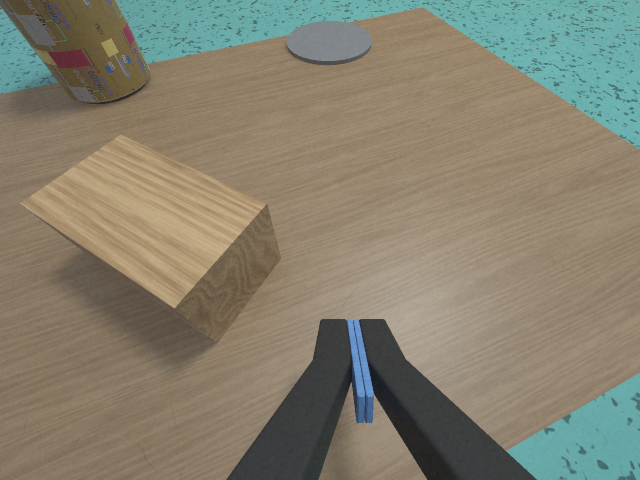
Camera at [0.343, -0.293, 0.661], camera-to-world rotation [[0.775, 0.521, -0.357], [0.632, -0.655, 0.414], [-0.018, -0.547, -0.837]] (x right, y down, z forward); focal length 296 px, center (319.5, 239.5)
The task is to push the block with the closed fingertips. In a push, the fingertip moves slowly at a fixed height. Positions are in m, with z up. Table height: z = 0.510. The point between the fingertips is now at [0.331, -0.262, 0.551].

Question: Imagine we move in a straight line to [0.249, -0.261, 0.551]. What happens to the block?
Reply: It slides, and turns counterclockwise by about 10° (seen from above).

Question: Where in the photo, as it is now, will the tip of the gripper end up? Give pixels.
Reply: [211, 218]

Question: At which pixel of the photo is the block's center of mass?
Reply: [166, 234]
